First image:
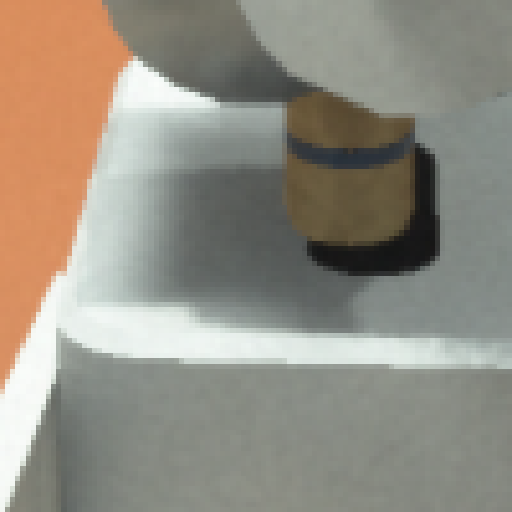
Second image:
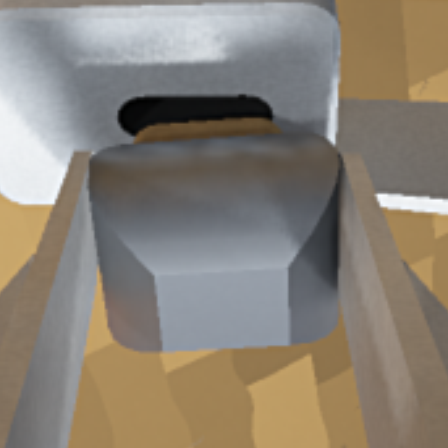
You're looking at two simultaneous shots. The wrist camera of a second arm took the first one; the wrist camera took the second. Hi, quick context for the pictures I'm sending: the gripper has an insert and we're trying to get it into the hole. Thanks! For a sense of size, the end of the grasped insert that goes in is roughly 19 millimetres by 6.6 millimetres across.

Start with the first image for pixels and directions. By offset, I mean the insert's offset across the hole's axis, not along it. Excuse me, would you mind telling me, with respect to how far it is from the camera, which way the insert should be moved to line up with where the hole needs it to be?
Farther from the camera
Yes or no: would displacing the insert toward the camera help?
No
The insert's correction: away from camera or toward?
Away from the camera.
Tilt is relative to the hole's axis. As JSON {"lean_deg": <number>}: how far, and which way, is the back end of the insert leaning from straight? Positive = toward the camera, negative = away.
{"lean_deg": 3}
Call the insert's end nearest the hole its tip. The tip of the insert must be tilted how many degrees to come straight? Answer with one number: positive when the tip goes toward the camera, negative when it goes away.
+3°
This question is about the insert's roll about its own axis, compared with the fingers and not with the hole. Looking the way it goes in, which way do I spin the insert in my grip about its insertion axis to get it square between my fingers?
Clockwise
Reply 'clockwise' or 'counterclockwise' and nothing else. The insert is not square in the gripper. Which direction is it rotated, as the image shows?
counterclockwise
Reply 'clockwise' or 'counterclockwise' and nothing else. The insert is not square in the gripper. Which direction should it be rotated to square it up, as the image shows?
clockwise
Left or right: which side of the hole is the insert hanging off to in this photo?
left
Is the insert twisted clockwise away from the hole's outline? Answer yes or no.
No
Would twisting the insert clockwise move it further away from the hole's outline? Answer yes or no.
No
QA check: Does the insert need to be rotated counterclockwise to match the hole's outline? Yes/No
No
